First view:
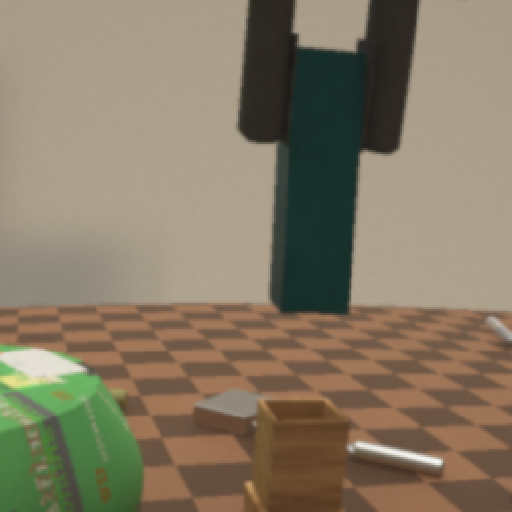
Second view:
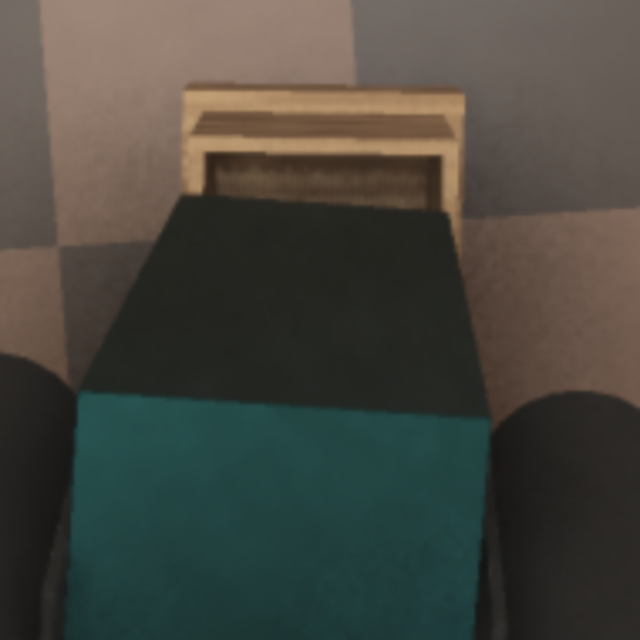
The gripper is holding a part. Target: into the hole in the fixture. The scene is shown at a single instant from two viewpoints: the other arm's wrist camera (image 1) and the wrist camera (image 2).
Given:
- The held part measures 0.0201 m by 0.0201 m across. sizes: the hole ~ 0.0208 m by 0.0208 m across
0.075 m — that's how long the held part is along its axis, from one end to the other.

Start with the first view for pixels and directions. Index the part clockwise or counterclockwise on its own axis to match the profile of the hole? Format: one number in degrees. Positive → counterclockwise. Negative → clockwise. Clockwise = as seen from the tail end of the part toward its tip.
3
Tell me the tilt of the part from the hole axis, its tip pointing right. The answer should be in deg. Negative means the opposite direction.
0
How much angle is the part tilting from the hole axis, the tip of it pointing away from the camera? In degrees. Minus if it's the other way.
2
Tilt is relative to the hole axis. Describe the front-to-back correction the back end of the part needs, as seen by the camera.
Leaning away from the camera
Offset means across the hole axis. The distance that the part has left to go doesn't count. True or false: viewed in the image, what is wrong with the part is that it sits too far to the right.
False
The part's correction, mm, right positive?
1 mm
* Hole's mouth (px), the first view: [302, 409]
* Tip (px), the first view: [307, 307]
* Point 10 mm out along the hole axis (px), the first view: [305, 378]
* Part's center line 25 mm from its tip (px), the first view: [312, 223]
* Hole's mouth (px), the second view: [321, 272]
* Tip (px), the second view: [306, 333]
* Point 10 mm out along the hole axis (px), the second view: [321, 287]
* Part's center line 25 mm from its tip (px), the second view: [297, 400]
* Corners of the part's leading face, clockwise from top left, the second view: [181, 192], [448, 211], [429, 473], [164, 455]
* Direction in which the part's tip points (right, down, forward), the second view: [-0.02, -0.12, 0.99]
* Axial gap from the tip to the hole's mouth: 32 mm
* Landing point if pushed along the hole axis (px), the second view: [308, 277]
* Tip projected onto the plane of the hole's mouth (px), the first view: [299, 410]
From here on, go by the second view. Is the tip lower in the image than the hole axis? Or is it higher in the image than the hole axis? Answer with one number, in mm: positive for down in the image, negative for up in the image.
0
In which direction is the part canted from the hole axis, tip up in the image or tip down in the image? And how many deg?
1° up
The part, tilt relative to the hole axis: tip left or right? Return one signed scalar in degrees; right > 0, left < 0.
1
